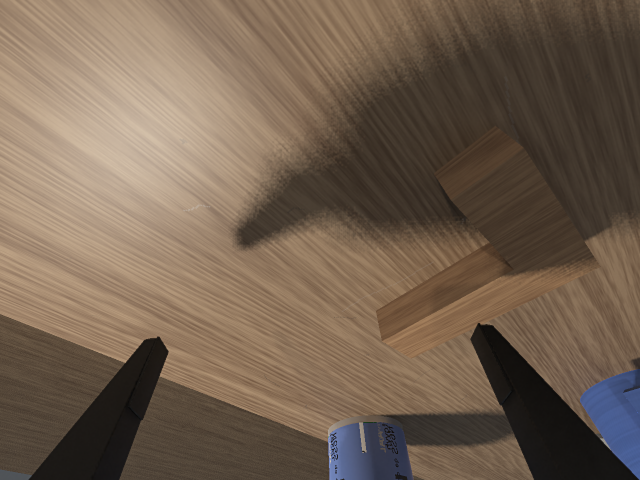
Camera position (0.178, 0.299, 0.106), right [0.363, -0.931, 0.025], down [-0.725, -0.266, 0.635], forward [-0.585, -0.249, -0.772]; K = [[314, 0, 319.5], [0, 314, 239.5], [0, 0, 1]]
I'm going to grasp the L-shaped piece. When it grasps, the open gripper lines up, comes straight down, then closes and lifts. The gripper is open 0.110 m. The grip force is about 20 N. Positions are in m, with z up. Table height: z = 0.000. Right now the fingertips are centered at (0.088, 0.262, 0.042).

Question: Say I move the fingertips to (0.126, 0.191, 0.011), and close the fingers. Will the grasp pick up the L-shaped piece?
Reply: Yes.
